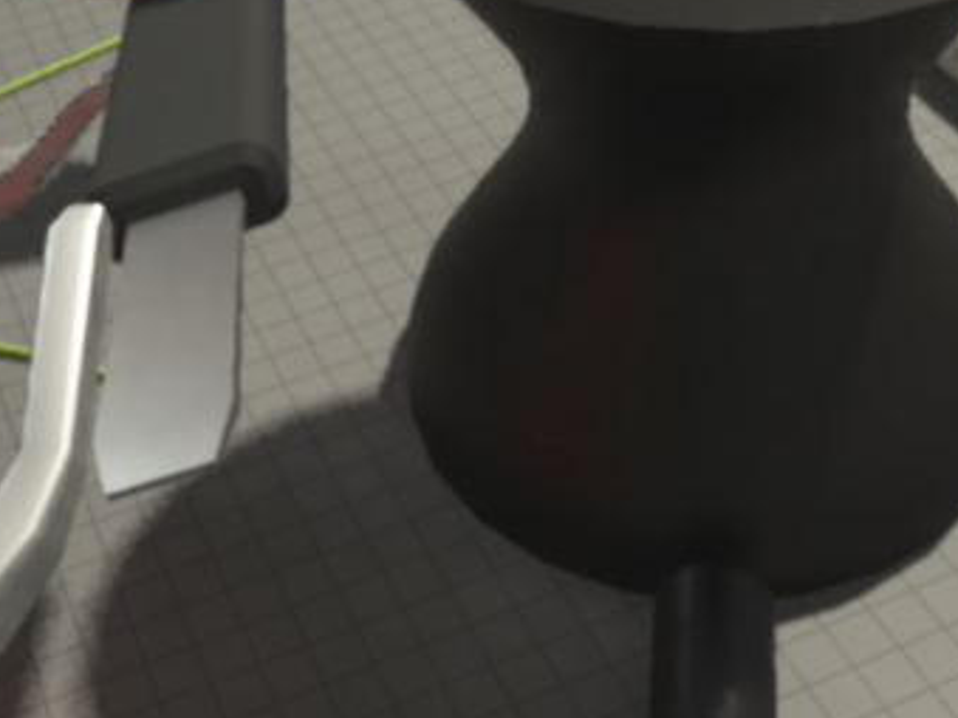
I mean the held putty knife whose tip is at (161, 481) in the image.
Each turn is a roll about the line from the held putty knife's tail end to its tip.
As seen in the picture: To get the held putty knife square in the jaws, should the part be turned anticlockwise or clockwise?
Clockwise
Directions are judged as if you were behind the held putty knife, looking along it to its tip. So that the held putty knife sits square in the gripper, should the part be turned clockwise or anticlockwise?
Anticlockwise
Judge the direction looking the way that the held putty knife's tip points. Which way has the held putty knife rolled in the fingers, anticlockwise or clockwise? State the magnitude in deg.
6 degrees clockwise
